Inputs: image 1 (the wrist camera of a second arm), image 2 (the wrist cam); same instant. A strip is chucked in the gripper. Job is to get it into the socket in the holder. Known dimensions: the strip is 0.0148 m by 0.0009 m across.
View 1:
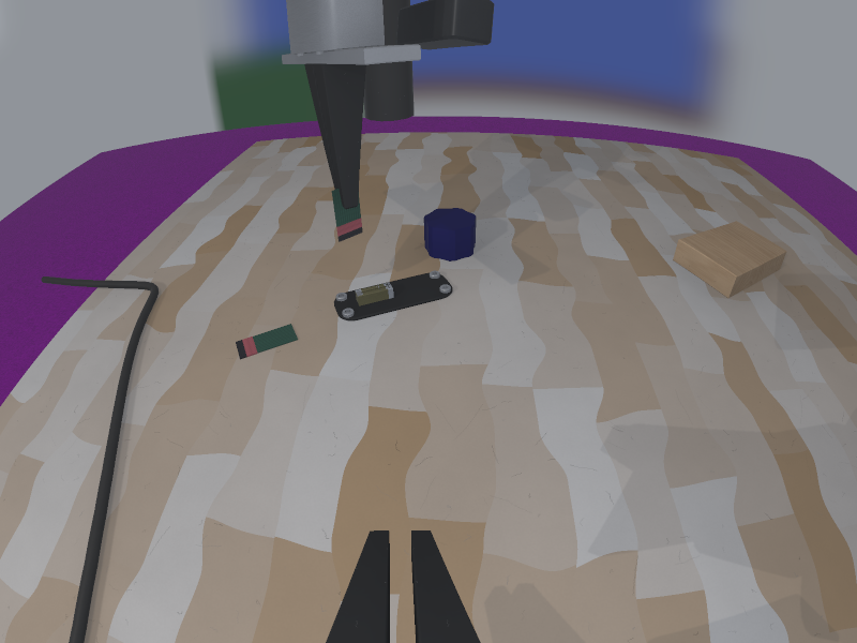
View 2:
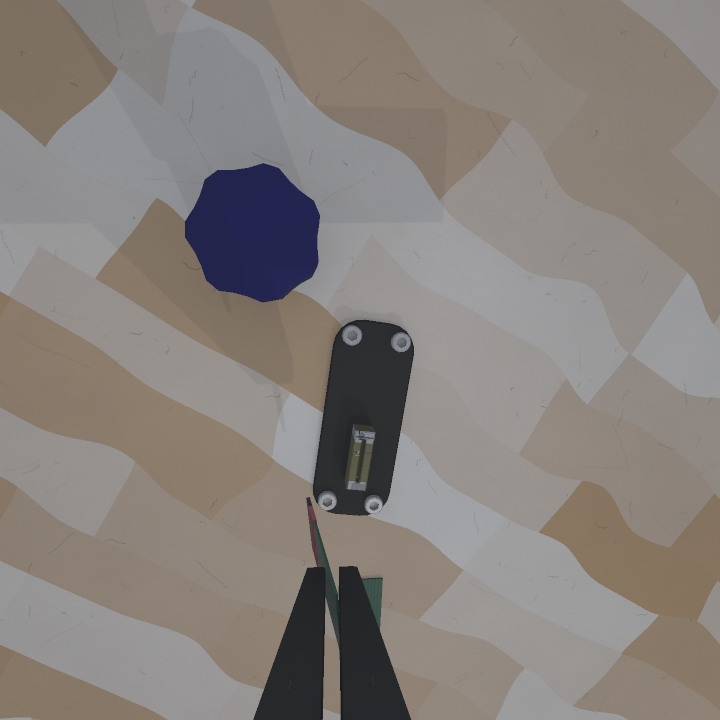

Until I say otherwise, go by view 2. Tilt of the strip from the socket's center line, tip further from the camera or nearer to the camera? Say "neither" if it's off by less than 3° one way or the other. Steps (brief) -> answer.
If it were straight, the strip would be seen about 31° from end-on
It's seen about 35° from end-on
Its rear end leans 35 - 31 = 4° further from the camera, so its tip points nearer to the camera
=> Nearer
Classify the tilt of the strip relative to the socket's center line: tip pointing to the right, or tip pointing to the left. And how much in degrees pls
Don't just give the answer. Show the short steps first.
Tip at (310, 522)
30 mm back along its center line: (336, 615)
If it were straight, that would be at (310, 612)
The difference has a component of 24.7 px to the right
At about 5.4 px/mm, that's 24.7 / 5.4 = 4.6 mm
Its rear end leans asin(4.6 / 30) = 9° that way, so its tip points to the left
=> Left, 9°
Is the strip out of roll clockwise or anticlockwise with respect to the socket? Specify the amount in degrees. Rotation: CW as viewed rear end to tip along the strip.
Anticlockwise, 14°
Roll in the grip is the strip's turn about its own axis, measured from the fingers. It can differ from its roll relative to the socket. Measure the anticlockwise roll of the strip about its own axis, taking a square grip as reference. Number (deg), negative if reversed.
5
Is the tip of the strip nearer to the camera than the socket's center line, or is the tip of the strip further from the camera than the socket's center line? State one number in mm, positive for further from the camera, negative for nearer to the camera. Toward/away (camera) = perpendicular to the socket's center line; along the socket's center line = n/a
2.2
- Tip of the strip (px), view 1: (350, 236)
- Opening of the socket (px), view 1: (373, 289)
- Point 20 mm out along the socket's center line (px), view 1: (370, 258)
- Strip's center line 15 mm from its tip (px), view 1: (348, 214)
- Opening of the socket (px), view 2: (360, 461)
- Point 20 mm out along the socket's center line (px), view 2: (369, 490)
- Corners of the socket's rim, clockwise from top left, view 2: (362, 439), (366, 439), (359, 483), (355, 482)
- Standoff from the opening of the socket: 27.3 mm
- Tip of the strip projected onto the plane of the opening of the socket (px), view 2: (310, 476)
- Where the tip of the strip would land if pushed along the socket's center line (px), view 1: (356, 277)
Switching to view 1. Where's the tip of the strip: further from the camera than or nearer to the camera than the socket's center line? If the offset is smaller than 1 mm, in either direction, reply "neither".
Further
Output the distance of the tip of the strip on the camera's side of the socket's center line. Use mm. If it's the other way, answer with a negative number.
-13.9
